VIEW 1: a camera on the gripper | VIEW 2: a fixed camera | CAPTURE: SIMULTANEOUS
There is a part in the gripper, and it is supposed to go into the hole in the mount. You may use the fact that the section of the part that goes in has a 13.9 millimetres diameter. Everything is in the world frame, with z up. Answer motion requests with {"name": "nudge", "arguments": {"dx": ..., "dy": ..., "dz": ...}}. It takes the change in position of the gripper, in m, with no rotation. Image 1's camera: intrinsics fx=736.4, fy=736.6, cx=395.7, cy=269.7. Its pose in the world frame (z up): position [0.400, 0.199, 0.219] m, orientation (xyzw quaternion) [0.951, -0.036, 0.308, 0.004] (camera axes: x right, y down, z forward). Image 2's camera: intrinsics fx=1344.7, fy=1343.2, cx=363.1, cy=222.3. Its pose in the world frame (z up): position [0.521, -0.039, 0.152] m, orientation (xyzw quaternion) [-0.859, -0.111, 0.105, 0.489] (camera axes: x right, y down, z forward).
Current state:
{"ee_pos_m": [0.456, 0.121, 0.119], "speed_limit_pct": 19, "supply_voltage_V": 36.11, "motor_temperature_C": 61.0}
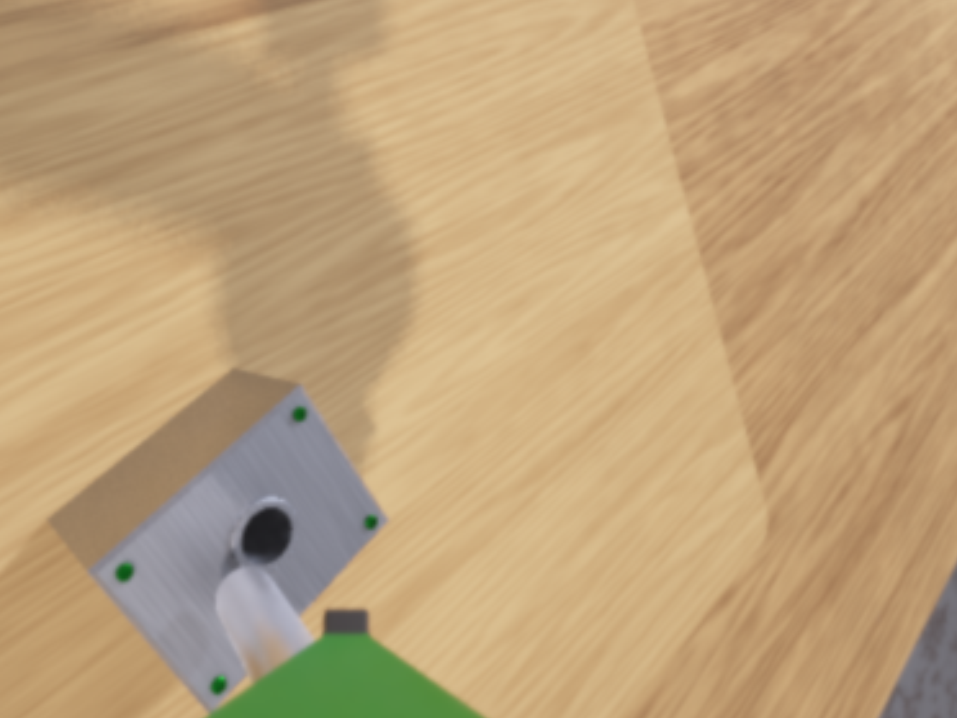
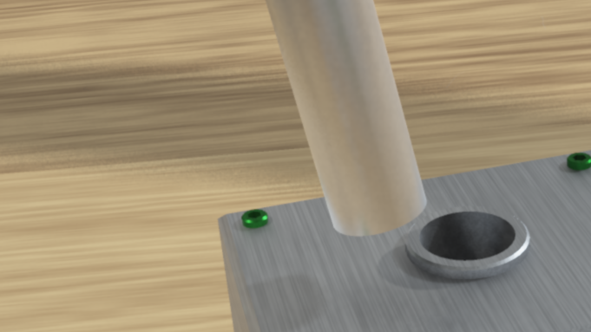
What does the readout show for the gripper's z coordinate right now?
0.119
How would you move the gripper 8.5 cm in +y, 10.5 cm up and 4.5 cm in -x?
{"name": "nudge", "arguments": {"dx": -0.045, "dy": 0.085, "dz": 0.105}}
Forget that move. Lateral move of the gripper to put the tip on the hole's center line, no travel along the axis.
{"name": "nudge", "arguments": {"dx": 0.010, "dy": 0.009, "dz": 0.000}}
